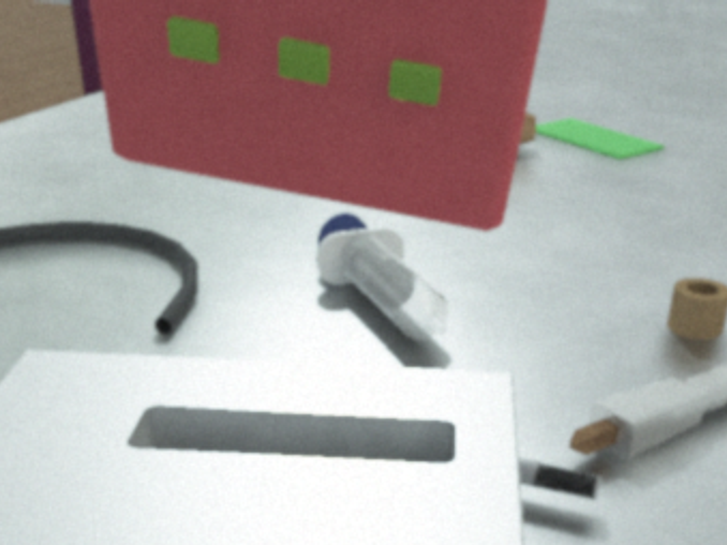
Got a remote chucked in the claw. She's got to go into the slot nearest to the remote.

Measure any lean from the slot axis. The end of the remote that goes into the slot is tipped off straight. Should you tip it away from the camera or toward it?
toward

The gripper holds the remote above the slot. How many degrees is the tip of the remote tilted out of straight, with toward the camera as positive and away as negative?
-18°

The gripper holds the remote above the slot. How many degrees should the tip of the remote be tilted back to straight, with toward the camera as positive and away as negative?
+18°

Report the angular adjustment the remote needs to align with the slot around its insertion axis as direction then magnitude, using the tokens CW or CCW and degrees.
CCW 6

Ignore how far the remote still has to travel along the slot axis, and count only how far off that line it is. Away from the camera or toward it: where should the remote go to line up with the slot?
Away from it

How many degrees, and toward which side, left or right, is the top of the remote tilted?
2 degrees, right

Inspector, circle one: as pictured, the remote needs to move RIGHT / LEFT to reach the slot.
Left
